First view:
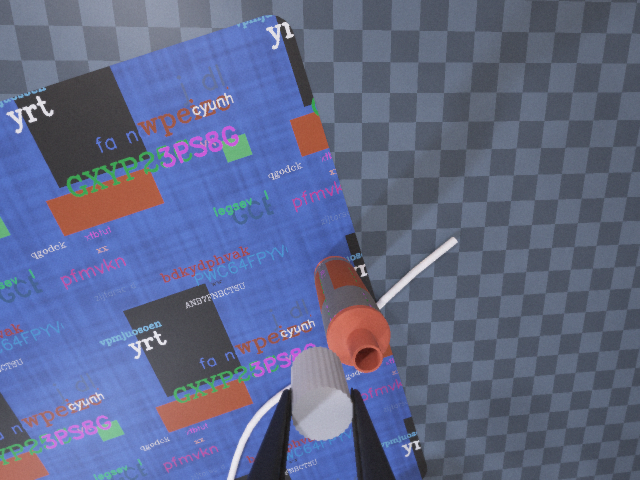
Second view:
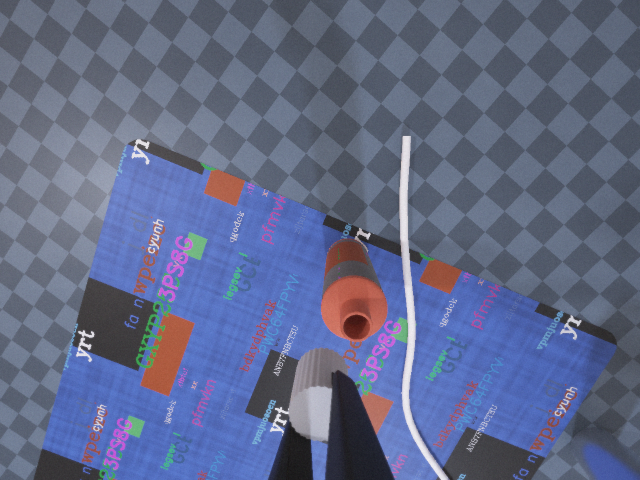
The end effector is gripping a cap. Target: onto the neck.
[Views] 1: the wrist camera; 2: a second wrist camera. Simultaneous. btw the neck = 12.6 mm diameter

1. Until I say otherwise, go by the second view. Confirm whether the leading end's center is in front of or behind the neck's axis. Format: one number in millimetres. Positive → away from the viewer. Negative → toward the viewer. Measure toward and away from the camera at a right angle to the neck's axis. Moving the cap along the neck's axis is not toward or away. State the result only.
16
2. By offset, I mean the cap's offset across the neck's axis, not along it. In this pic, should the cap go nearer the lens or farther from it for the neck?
Nearer
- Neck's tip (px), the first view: (367, 359)
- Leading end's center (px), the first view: (316, 369)
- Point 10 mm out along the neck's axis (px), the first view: (374, 374)
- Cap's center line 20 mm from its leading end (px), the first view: (322, 407)
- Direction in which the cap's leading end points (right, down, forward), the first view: [-0.10, -0.21, 0.97]
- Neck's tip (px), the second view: (356, 327)
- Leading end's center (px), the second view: (322, 371)
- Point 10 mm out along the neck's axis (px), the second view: (358, 340)
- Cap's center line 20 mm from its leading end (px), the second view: (319, 407)
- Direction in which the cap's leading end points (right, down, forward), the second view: [0.04, -0.19, 0.98]
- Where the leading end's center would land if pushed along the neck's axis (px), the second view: (322, 364)
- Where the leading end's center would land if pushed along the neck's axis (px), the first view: (315, 363)
